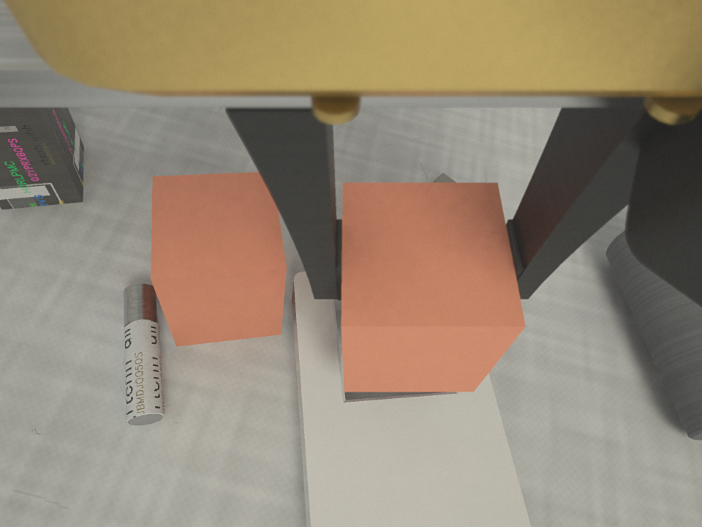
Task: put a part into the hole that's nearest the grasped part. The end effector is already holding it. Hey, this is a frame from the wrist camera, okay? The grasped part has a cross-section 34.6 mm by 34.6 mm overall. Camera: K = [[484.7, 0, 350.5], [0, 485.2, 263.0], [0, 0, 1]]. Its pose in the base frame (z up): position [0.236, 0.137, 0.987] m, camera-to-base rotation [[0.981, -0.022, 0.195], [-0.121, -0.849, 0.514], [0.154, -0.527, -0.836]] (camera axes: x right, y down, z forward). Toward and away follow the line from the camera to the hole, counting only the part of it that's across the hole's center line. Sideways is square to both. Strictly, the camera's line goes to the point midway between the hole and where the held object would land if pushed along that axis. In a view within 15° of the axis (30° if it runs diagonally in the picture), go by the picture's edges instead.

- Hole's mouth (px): (392, 341)
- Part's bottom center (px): (405, 331)
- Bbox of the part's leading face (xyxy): [344, 278, 473, 392]
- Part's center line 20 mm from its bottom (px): (412, 300)
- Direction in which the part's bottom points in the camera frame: [0.00, 0.50, 0.86]
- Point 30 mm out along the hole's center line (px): (416, 299)
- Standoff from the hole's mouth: 21 mm
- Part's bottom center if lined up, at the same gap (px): (408, 313)
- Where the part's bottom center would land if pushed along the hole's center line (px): (389, 358)
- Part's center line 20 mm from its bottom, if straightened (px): (424, 298)

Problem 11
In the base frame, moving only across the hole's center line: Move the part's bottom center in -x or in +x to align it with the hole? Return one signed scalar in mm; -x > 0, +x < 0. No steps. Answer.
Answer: -2

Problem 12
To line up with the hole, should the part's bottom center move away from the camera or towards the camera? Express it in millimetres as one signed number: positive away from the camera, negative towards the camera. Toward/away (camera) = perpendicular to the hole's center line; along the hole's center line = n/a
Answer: 6

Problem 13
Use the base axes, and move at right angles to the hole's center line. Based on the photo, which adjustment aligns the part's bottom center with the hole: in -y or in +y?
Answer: +y

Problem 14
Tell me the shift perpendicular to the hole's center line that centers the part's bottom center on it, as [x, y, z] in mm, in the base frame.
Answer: [2.0, 5.6, 0.0]

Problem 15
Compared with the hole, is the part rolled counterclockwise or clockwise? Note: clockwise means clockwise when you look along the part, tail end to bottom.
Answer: Clockwise

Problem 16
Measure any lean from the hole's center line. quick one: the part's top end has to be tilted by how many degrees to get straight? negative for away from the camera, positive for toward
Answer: -6°

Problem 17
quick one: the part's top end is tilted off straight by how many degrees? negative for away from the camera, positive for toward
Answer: +6°

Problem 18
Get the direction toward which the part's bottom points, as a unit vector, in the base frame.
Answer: [0.16, 0.02, -0.99]

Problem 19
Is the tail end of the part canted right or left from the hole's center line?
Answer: Left

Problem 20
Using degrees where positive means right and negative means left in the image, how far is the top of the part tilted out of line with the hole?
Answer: -7°

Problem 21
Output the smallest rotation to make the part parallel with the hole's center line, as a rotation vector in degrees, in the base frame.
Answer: [-1, 9, 0]
